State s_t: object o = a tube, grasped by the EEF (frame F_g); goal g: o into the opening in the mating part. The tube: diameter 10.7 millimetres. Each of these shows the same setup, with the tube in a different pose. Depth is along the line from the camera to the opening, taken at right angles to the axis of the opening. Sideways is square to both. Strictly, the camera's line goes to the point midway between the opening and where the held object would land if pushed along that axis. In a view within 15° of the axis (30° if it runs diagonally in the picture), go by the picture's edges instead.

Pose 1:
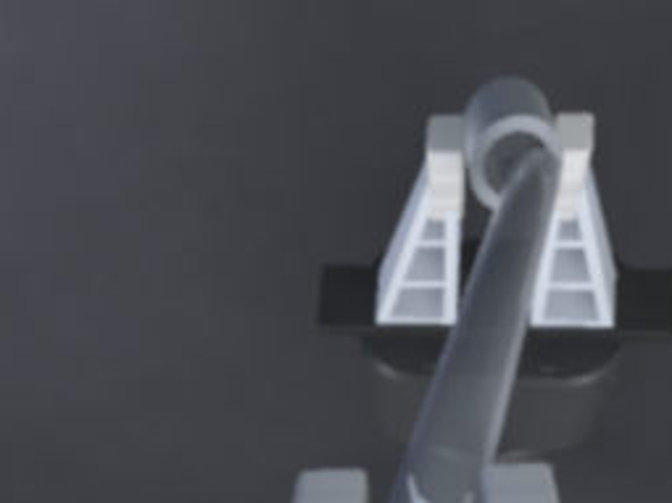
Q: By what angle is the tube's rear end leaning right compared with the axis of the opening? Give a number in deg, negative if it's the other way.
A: -9.9

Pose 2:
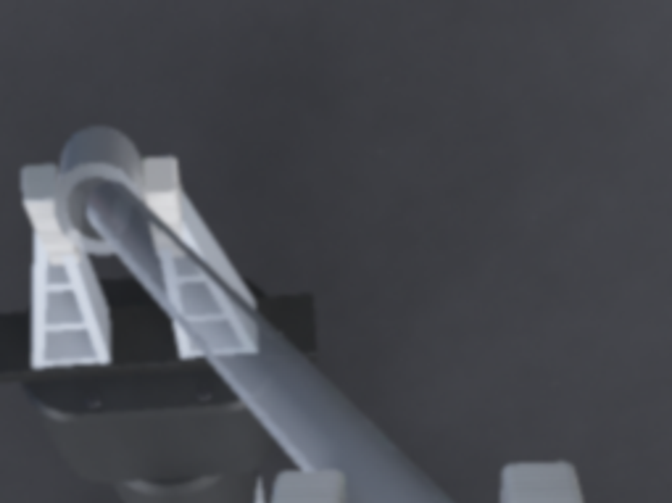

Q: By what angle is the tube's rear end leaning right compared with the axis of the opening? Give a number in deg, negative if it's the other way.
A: 15.8

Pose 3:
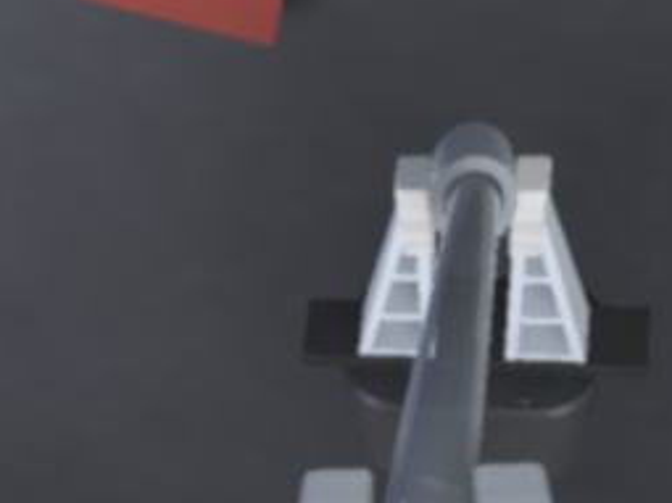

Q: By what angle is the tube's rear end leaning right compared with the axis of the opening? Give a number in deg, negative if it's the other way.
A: -3.0

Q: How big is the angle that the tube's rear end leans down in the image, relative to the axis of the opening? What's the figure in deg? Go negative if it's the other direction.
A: 0.1

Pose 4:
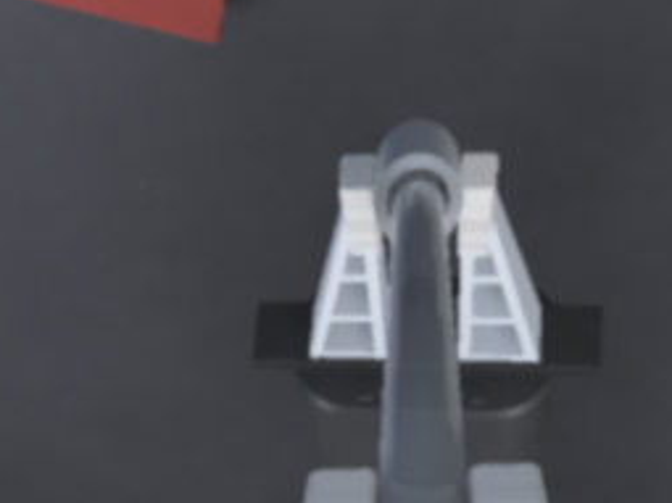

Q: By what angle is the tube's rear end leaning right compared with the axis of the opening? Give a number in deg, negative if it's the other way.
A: 0.0

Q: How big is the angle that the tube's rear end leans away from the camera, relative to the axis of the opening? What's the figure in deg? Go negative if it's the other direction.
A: 0.0

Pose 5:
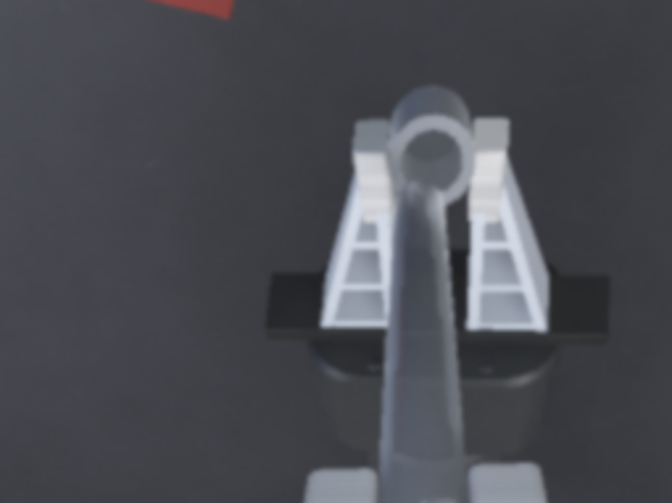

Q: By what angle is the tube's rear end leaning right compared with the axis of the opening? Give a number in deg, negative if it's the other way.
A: 0.0

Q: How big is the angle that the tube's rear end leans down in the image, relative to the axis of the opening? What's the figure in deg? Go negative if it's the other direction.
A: 0.0

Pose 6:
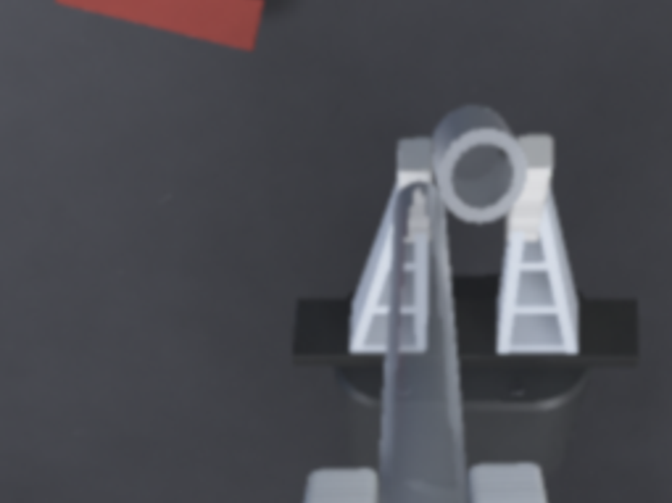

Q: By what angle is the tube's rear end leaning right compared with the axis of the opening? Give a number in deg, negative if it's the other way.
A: -1.9

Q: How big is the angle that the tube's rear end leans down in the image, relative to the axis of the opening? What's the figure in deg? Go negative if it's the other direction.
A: 2.9

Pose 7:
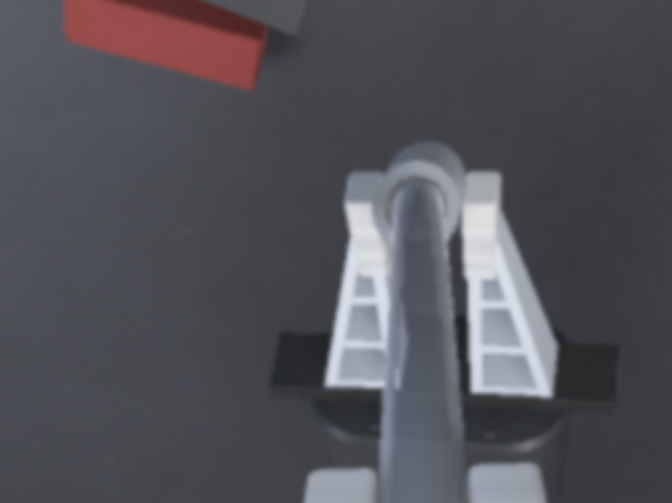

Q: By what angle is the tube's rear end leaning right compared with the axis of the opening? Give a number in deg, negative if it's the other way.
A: 4.7

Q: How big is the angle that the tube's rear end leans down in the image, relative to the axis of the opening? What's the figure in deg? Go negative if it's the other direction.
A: 5.6
